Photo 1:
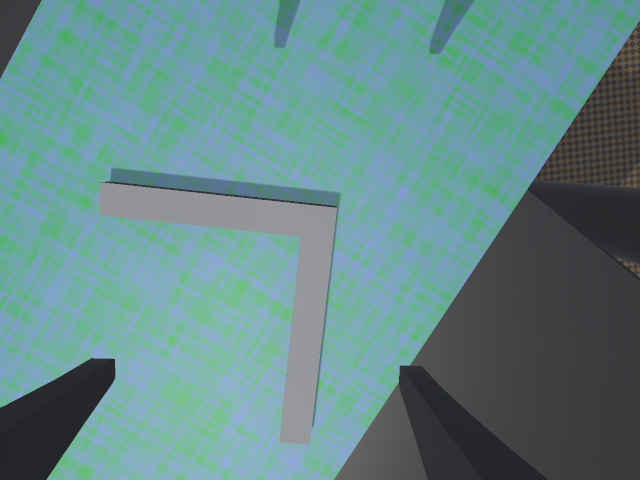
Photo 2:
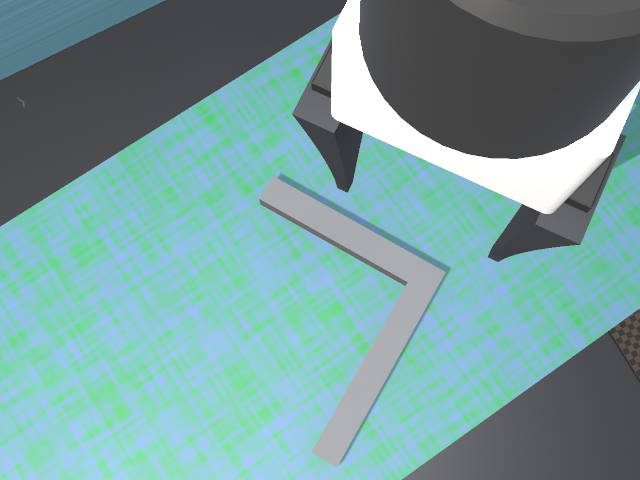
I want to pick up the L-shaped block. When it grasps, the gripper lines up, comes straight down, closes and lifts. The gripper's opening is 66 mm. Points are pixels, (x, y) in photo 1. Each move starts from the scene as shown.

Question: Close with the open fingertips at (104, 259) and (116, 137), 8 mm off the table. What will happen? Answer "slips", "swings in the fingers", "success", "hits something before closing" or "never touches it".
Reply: success

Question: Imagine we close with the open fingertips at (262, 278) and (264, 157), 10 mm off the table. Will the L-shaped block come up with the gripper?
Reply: Yes.

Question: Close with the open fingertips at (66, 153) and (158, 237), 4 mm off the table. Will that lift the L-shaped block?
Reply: No
